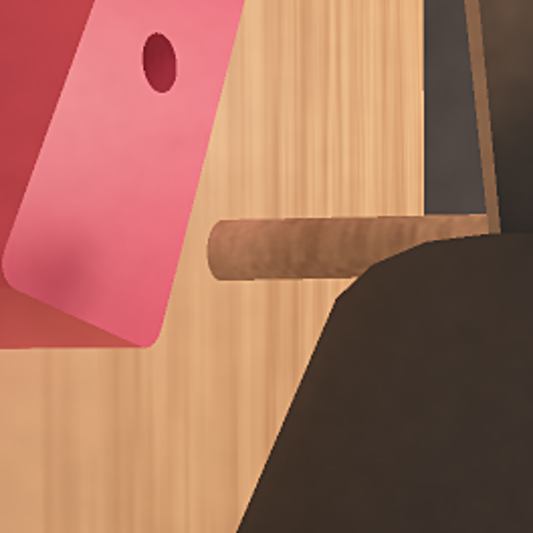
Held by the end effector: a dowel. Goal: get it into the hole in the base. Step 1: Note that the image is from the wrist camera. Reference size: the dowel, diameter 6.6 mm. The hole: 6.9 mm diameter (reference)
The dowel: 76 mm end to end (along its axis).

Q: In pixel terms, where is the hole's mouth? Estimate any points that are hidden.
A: [160, 63]
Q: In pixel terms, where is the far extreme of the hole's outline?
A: [176, 66]
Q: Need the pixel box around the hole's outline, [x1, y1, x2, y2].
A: [142, 32, 176, 93]
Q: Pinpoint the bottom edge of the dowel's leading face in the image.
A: [223, 280]
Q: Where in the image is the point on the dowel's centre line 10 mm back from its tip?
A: [314, 248]
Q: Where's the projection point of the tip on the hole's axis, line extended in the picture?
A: [244, 62]
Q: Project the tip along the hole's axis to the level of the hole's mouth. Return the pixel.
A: [132, 250]
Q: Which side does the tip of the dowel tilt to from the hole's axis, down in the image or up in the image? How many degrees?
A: down, 1°
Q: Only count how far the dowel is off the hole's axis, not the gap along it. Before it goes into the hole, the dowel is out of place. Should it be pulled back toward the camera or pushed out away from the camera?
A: Pushed out
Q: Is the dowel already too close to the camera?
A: Yes
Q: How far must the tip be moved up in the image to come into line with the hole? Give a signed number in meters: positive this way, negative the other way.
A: +0.021
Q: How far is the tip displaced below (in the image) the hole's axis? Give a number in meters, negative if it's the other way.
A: +0.021
